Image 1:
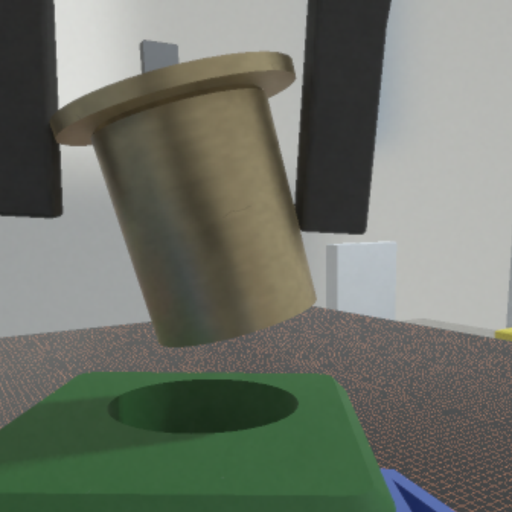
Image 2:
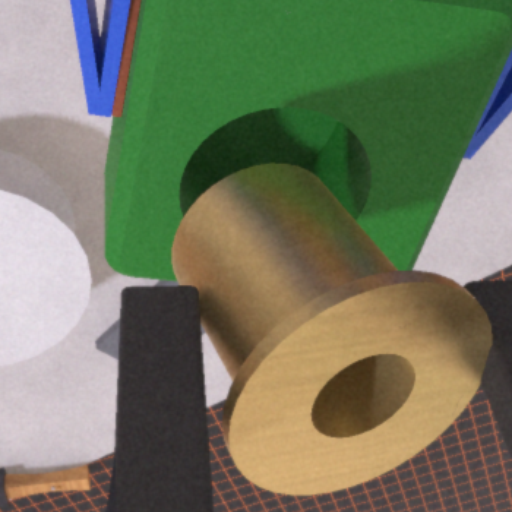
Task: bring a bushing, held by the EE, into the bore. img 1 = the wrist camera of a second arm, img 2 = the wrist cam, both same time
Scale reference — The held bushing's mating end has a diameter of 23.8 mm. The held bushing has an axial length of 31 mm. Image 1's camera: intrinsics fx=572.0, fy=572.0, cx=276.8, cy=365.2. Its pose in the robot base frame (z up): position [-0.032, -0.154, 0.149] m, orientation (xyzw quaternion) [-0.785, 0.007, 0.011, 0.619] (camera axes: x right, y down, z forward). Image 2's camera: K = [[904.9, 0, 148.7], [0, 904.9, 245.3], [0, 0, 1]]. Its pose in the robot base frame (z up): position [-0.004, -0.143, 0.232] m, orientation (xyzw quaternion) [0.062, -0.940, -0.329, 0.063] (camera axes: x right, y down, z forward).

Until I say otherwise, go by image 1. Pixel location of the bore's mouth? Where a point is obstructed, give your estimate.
[204, 402]
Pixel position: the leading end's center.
[237, 318]
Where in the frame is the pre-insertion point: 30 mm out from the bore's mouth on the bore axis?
[200, 197]
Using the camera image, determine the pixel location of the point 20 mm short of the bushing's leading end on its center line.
[197, 178]
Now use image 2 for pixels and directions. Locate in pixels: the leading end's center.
[253, 238]
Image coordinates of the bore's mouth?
[275, 191]
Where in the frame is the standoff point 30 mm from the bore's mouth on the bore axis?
[311, 333]
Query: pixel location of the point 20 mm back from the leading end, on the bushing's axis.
[320, 334]
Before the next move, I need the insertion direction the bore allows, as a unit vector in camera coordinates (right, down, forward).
[-0.04, -0.63, 0.77]
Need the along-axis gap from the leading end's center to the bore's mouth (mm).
13.0 mm
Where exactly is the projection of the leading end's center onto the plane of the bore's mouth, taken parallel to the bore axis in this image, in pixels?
[242, 183]
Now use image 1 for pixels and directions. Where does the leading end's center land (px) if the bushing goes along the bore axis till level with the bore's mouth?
[238, 403]
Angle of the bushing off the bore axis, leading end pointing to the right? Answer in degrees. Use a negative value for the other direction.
16
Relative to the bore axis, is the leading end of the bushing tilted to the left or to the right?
Right
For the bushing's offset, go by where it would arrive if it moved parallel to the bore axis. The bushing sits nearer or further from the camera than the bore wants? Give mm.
Nearer, 1.2 mm.
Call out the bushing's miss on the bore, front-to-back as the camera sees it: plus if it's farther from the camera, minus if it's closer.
-1.2 mm
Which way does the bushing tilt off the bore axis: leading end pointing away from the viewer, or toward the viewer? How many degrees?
Away, 3°
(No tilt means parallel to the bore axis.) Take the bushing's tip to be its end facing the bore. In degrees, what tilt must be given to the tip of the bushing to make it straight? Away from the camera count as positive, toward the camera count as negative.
-3°
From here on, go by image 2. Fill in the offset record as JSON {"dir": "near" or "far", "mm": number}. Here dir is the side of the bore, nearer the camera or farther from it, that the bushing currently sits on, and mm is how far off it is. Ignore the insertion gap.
{"dir": "near", "mm": 2.7}
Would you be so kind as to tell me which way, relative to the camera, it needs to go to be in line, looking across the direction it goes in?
Away from the camera
